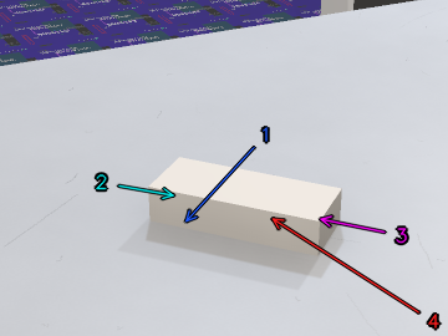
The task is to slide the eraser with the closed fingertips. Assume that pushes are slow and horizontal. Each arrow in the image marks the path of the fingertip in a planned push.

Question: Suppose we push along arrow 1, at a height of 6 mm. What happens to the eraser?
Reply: It slides, and turns counterclockwise by about 55° (seen from above).
